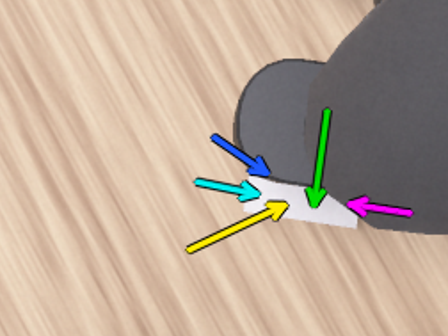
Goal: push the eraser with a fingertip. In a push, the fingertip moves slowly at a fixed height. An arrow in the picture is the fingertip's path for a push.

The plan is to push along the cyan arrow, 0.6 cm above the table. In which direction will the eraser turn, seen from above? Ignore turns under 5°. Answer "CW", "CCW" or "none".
none
